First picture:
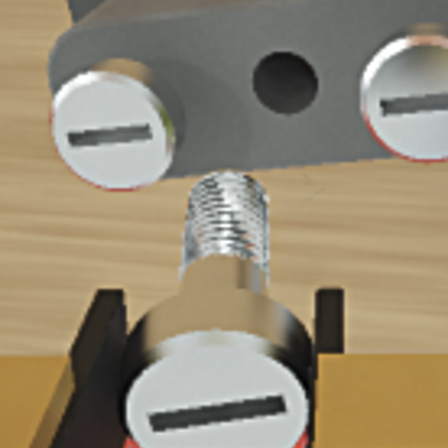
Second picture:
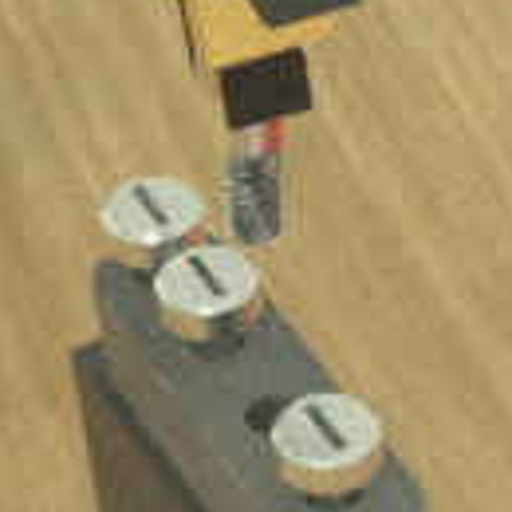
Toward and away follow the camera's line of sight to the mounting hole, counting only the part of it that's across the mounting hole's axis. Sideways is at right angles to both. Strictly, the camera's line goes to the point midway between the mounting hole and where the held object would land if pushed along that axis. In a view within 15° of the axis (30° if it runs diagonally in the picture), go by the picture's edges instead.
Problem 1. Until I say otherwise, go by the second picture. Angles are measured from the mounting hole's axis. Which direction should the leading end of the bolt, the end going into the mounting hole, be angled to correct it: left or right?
right

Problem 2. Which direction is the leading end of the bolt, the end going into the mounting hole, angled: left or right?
left

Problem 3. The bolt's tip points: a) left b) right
a

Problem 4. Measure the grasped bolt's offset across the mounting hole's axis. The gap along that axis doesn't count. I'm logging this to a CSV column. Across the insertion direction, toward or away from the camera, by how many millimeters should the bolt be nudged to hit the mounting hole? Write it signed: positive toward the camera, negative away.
1

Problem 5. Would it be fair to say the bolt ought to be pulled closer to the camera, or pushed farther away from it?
pulled

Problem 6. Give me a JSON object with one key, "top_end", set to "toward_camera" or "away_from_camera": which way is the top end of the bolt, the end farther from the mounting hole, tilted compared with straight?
{"top_end": "away_from_camera"}

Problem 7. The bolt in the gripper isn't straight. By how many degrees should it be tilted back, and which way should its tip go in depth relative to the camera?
13°, tip away from the camera

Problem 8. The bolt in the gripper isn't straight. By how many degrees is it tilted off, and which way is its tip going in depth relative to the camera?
13°, tip toward the camera
